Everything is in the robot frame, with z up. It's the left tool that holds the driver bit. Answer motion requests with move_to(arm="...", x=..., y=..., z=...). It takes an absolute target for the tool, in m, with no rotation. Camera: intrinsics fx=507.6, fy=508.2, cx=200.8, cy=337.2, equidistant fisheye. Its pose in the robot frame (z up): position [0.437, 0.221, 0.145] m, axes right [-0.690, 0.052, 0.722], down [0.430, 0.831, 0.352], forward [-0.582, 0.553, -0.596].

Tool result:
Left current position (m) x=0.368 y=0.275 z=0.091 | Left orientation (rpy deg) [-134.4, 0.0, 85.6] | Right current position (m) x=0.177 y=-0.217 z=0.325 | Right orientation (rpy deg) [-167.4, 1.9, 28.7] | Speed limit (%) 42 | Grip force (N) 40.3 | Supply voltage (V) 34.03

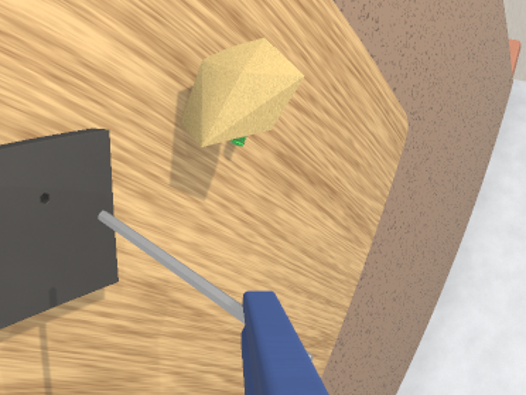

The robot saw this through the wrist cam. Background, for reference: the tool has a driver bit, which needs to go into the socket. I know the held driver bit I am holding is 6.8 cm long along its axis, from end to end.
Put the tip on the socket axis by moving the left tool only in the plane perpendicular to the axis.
move_to(arm="left", x=0.368, y=0.275, z=0.091)

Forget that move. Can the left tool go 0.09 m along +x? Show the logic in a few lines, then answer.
Now at x=0.368 y=0.275 z=0.091
Move by x=0.090 y=0.000 z=0.000
x: 0.368 + 0.090 = 0.458
y: 0.275 + 0.000 = 0.275
z: 0.091 + 0.000 = 0.091
Answer: move_to(arm="left", x=0.458, y=0.275, z=0.091)
